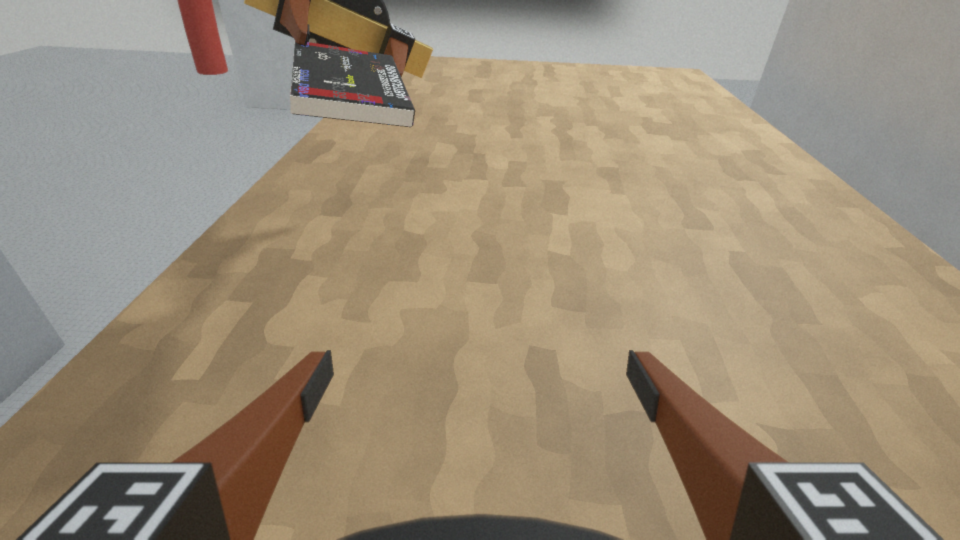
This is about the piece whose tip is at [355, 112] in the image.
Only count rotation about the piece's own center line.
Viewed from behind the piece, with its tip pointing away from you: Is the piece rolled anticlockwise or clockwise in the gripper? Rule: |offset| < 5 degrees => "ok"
clockwise

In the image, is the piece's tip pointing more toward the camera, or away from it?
toward
